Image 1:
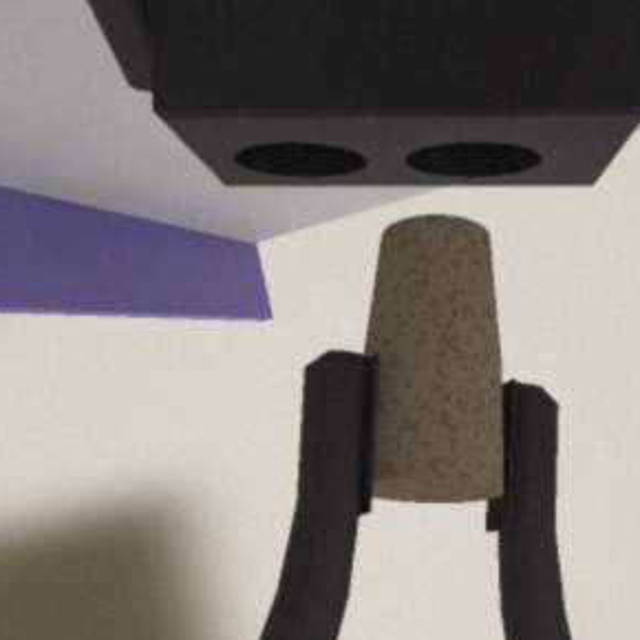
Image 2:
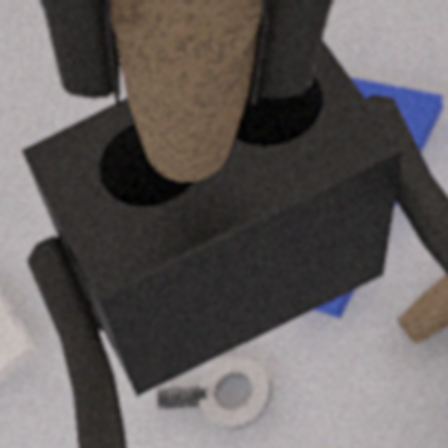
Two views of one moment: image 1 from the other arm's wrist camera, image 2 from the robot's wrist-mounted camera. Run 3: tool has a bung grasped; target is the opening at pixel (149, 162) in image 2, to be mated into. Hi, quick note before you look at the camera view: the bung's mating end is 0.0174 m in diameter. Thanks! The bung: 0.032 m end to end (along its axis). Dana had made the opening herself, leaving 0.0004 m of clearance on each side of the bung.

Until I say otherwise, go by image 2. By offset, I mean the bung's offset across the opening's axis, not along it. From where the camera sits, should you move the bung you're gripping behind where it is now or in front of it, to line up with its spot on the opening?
Behind
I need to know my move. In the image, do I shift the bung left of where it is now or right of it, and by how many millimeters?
Left of it, 7 mm
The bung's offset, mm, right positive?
7 mm
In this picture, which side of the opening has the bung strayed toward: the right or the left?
It has strayed toward the right.
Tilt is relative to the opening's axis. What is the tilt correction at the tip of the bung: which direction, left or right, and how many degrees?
Right, 4°
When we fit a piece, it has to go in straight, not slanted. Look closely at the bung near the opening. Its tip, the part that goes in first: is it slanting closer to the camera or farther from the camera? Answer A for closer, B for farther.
B
